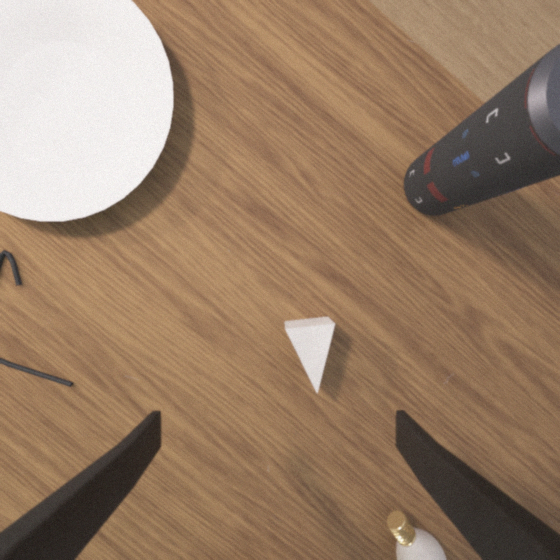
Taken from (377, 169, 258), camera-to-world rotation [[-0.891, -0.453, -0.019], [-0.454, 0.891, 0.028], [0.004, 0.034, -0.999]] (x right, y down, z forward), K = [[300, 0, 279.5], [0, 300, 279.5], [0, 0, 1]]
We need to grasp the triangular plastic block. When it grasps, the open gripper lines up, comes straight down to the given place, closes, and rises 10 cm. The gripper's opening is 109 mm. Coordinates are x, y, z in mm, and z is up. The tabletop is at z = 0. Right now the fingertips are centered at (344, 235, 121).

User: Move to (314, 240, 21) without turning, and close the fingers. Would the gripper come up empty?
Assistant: No
